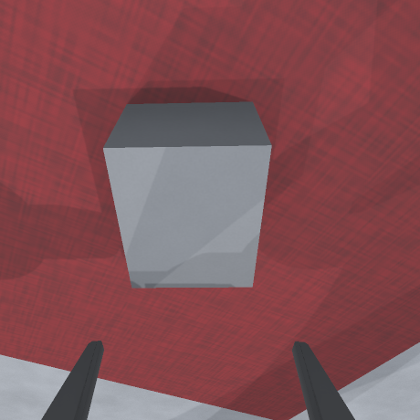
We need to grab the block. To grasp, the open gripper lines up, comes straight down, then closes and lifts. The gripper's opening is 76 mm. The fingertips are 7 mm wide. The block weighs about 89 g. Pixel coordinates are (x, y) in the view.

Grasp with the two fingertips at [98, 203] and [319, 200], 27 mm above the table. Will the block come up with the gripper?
Yes.
